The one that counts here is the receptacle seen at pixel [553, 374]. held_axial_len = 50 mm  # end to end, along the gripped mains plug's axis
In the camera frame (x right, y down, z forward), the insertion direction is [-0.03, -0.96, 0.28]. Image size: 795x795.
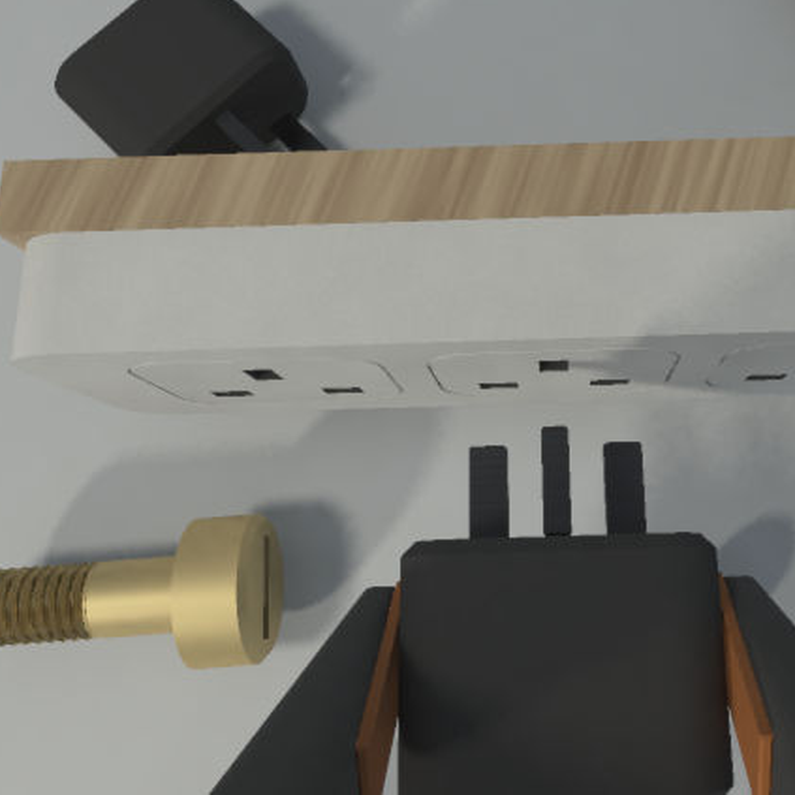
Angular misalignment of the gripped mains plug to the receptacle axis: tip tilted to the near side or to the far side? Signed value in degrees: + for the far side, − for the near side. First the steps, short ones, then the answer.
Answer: Tip at (554,436)
50 mm back along its center line: (565,790)
If it were straight, that would be at (565,790)
The difference has a component of 0.0 px to the near side
At about 1.43 px/mm, that's 0.0 / 1.43 = 0.0 mm
Its tail end leans asin(0.0 / 50) = 0° that way
Answer: 0

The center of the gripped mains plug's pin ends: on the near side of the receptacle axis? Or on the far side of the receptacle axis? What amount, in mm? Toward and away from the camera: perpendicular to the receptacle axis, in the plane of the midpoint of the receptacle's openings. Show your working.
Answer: Tip at (554,436), receptacle at (553,374)
Gap along the axis ≈ 16.1 mm
Pushed straight in, it lands at (551,336)
Its miss has a component of 37.4 px to the near side
Scale that way ≈ 1.25 px/mm
Offset = 37.4 / 1.25 = 29.9 mm
Answer: Near side, 29.9 mm

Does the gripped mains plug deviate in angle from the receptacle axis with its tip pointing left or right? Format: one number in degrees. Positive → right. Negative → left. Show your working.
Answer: Tip at (554,436)
50 mm back along its center line: (565,790)
If it were straight, that would be at (565,790)
The difference has a component of 0.0 px left
At about 7.06 px/mm, that's 0.0 / 7.06 = 0.0 mm
Its tail end leans asin(0.0 / 50) = 0° that way
Answer: 0

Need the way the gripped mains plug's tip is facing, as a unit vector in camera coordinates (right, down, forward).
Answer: [-0.03, -0.96, 0.28]
